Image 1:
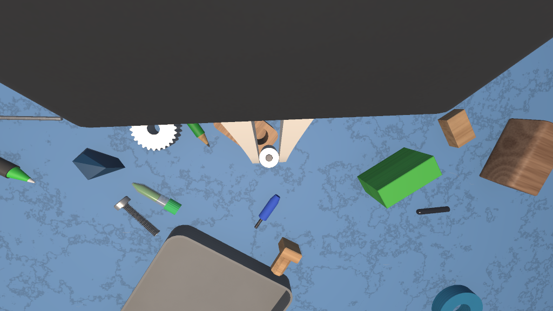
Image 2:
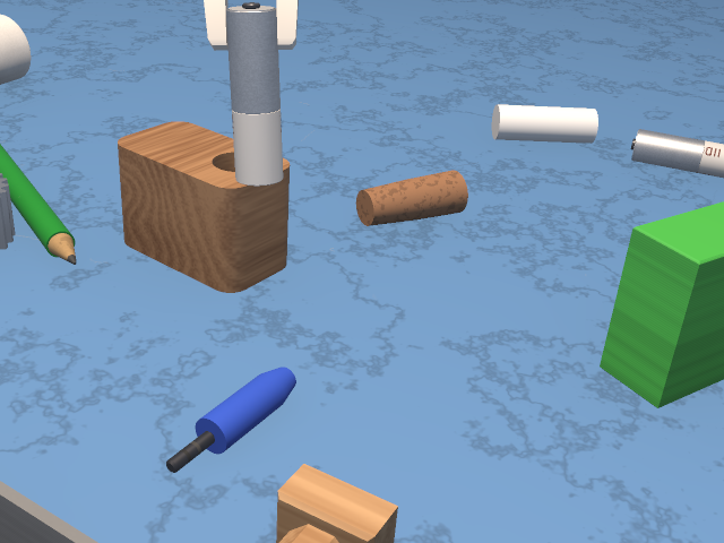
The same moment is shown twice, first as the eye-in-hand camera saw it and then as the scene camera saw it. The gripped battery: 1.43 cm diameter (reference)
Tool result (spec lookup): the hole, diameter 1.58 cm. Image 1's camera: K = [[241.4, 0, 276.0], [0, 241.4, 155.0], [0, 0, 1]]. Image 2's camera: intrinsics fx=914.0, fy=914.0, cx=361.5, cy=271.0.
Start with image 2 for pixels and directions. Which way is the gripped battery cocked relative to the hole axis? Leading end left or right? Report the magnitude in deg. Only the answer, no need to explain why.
3° right
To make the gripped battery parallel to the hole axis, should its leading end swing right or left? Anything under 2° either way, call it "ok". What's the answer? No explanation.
Left
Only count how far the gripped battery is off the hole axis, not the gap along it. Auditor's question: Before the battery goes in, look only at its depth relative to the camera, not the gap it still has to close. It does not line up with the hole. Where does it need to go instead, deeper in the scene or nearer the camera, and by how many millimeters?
Deeper in the scene, 15.7 mm
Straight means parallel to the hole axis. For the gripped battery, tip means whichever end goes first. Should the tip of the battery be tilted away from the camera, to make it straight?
Yes
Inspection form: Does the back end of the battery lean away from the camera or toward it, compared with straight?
The back end leans 8° away from the camera.
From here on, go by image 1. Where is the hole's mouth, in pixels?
(259, 136)
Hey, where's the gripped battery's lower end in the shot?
(268, 152)
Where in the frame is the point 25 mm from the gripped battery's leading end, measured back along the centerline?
(268, 154)
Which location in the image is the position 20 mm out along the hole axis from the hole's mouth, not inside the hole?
(260, 139)
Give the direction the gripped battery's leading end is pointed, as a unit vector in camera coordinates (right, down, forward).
[-0.03, -0.08, 1.00]
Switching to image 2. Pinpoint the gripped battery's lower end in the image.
(259, 179)
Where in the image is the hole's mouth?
(237, 161)
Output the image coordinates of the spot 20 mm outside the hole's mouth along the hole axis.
(237, 101)
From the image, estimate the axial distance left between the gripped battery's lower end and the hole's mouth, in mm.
1.1
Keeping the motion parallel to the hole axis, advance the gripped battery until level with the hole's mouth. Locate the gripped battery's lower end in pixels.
(259, 182)
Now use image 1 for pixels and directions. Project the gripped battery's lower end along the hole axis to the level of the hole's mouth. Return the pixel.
(268, 152)
